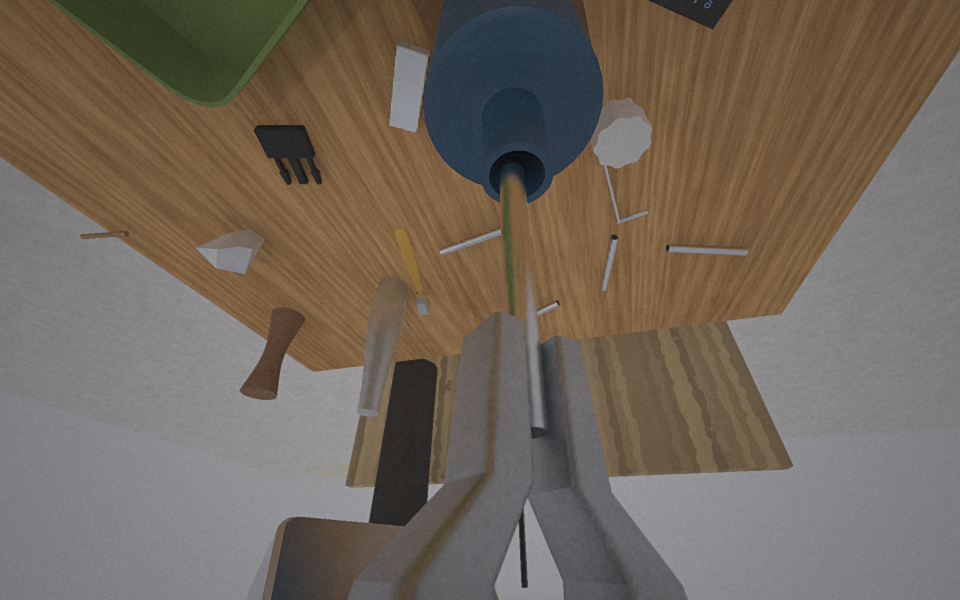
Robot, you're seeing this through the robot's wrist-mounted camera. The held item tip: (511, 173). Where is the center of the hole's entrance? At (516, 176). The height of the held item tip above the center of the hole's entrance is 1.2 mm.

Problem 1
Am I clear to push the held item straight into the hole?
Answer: Yes. It's lined up and straight, so guide it straight in.
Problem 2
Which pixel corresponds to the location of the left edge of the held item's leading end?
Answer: (499, 175)
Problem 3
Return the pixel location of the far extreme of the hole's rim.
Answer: (518, 198)
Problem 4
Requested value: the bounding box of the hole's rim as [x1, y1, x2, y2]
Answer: [488, 150, 545, 199]
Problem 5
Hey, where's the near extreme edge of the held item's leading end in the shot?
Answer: (510, 162)
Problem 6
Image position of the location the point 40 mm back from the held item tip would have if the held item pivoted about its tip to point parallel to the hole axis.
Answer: (519, 287)
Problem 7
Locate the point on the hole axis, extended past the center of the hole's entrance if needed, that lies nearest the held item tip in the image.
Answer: (517, 178)
